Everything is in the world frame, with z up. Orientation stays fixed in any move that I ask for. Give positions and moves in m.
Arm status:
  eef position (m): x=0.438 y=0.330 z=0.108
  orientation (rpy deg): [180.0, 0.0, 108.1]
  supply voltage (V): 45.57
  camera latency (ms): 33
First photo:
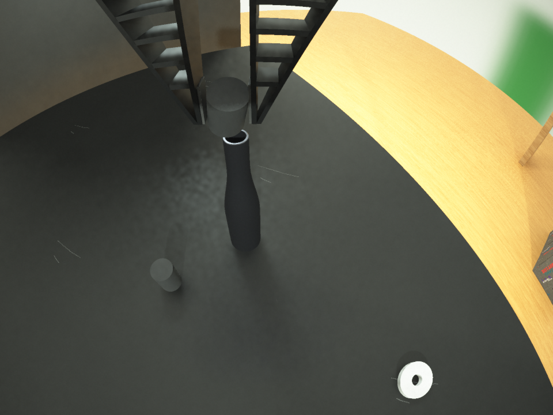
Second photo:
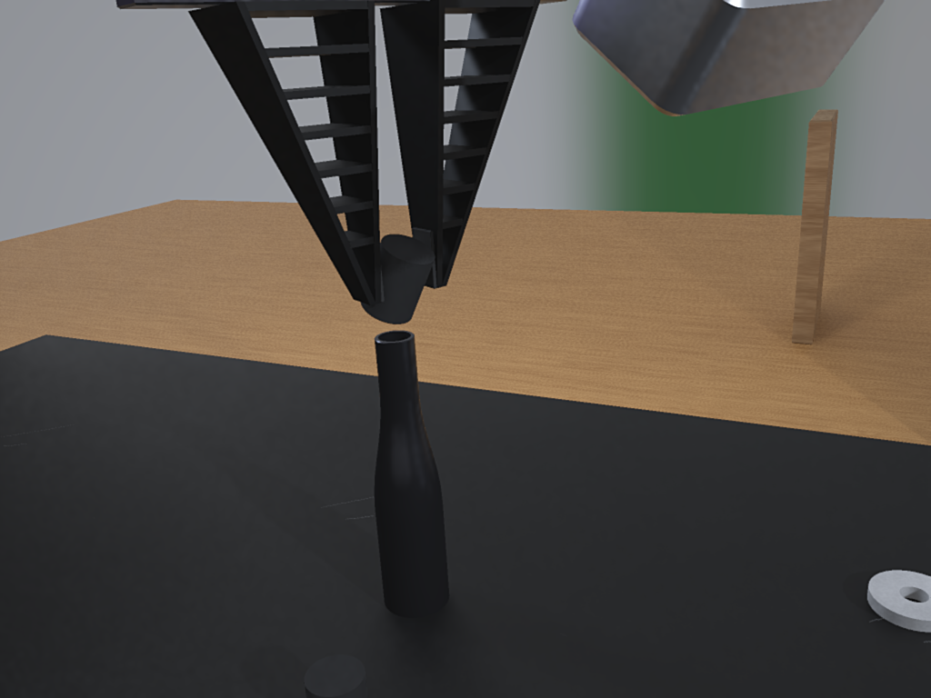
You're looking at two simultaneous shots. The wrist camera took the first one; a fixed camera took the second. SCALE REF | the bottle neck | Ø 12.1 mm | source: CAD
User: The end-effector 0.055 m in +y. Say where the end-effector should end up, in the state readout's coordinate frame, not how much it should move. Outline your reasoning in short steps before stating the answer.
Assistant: Now at x=0.438 y=0.330 z=0.108
Move by x=0.000 y=0.055 z=0.000
x: 0.438 + 0.000 = 0.438
y: 0.330 + 0.055 = 0.385
z: 0.108 + 0.000 = 0.108
Answer: x=0.438 y=0.385 z=0.108
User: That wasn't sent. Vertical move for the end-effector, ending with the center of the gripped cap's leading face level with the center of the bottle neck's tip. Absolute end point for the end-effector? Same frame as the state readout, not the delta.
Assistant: x=0.438 y=0.330 z=0.098
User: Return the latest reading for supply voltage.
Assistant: 45.57 V
